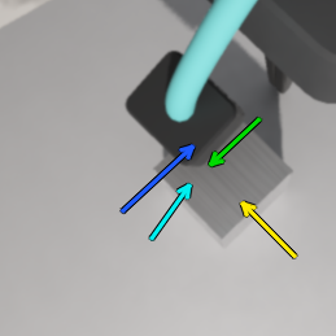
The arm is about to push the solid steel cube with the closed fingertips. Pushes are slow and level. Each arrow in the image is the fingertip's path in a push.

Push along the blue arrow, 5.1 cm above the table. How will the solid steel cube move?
It slides, and turns clockwise by about 30° (seen from above).
